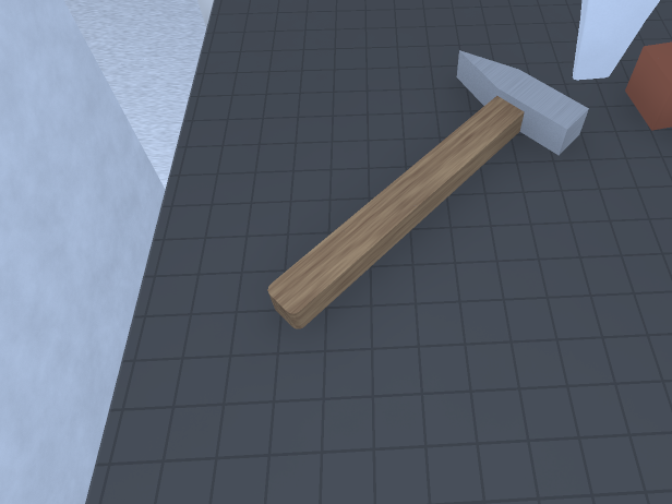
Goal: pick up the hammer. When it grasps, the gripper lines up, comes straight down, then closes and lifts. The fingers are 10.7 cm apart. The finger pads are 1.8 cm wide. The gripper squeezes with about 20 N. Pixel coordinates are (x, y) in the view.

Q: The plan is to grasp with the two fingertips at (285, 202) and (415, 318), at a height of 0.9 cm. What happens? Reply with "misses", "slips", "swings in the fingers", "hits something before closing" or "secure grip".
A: swings in the fingers
